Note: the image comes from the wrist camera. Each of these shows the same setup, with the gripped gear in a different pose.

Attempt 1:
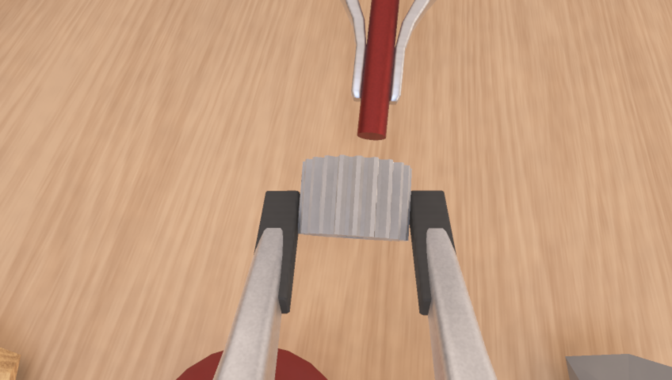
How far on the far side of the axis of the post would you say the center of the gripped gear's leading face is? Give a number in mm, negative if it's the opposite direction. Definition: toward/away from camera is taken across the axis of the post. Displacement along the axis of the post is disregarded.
-2.3

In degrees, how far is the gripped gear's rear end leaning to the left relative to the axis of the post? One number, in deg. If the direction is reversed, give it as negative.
-2

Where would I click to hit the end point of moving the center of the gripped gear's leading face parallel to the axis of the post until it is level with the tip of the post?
(360, 133)

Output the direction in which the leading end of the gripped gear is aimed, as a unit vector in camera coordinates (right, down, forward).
[0.07, -0.99, 0.12]

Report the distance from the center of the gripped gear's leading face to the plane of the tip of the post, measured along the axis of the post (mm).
10.8 mm

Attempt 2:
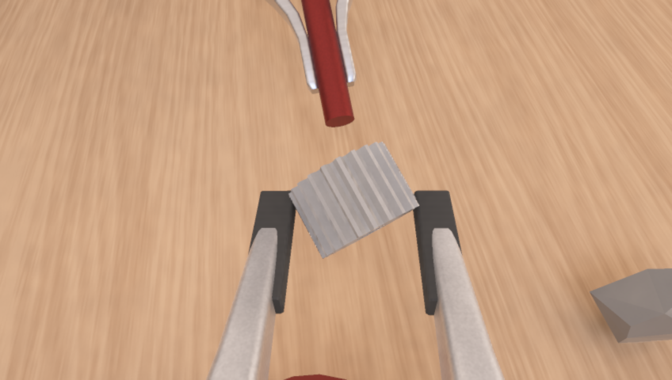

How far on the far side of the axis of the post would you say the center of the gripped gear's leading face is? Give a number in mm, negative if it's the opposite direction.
2.0

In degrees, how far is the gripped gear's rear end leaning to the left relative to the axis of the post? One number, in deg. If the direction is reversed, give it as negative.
-17

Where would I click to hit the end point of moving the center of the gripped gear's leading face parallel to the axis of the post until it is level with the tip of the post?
(328, 126)

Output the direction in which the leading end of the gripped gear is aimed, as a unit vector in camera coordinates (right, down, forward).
[-0.47, -0.87, 0.13]

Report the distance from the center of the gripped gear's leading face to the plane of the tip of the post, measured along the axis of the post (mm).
14.9 mm

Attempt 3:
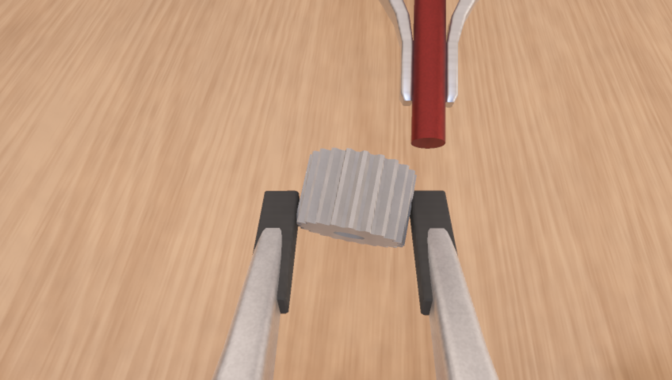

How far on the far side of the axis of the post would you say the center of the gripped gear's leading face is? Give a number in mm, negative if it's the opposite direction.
16.4

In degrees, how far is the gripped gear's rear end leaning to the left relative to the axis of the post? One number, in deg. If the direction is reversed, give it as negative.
8

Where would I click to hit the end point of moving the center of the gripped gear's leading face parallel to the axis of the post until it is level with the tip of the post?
(362, 159)

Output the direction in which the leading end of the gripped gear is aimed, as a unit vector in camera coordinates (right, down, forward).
[0.20, -0.96, 0.20]

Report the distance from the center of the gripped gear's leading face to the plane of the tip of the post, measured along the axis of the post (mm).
2.7 mm

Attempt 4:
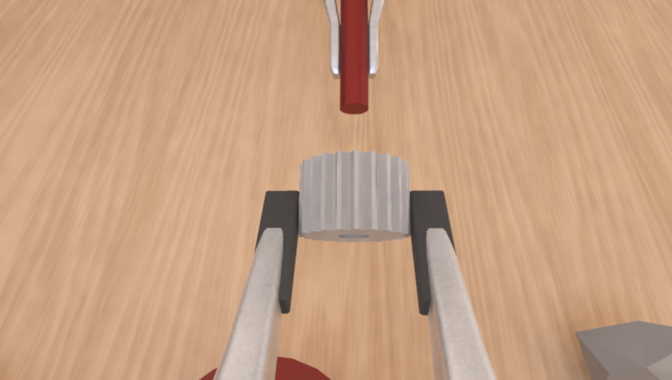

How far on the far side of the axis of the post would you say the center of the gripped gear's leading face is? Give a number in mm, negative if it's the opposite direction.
0.0

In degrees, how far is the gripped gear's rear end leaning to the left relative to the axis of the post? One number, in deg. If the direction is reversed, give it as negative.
0

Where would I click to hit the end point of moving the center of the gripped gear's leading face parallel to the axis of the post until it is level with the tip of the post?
(354, 109)

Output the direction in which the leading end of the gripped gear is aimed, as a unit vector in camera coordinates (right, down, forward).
[0.01, -0.98, 0.21]

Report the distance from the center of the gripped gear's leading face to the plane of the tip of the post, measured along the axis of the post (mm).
19.5 mm

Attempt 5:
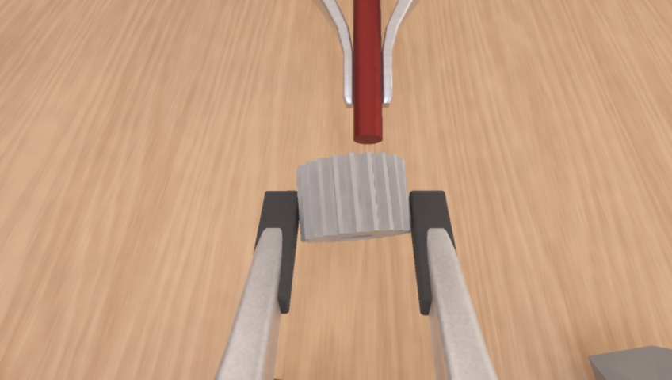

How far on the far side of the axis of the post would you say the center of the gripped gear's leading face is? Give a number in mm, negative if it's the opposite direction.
0.1

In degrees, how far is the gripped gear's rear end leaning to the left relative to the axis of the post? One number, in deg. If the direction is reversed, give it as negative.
-5

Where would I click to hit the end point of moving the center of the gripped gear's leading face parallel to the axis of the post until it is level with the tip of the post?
(350, 140)

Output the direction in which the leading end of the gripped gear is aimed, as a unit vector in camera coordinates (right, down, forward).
[-0.09, -0.98, 0.17]

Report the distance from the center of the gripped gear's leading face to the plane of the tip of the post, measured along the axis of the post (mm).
8.9 mm

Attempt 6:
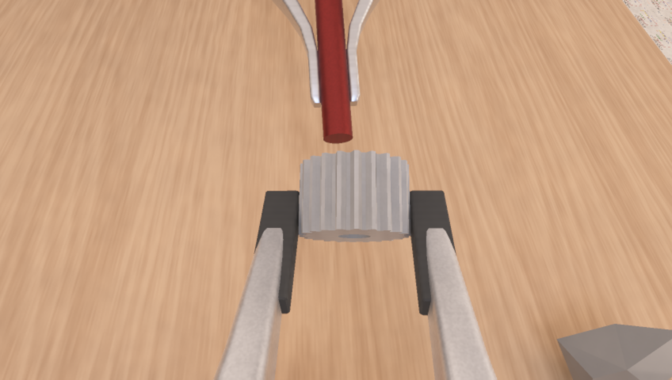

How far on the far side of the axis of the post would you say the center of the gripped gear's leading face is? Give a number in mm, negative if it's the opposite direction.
1.8

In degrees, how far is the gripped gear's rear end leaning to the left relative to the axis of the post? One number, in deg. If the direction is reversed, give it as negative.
4

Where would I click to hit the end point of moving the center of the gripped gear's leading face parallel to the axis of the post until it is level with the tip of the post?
(352, 139)

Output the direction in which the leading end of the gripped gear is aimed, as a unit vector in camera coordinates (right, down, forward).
[0.01, -0.98, 0.21]

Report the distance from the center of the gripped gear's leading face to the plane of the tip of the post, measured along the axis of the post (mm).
9.1 mm

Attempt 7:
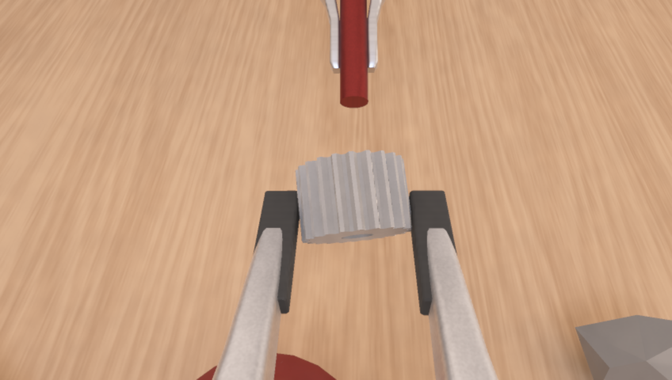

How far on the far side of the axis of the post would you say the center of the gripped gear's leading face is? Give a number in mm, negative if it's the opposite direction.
-1.5

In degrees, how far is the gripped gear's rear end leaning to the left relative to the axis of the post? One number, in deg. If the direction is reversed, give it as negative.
-6

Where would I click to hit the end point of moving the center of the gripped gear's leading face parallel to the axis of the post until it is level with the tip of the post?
(349, 100)

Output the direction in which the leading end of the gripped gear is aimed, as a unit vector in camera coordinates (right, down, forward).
[-0.11, -0.97, 0.20]

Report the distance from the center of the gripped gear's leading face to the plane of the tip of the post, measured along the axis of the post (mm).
22.7 mm

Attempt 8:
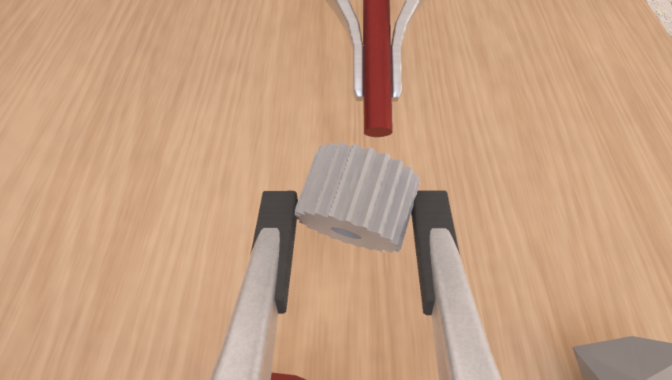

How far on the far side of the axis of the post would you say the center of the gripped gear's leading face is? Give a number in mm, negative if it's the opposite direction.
-1.5

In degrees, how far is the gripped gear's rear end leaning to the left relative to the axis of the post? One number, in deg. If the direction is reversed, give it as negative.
17

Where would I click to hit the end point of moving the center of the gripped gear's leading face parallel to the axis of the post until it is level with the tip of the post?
(367, 130)

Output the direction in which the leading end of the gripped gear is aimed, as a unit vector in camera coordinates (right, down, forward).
[0.31, -0.91, 0.26]

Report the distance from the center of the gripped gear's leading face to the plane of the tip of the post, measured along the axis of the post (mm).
12.5 mm
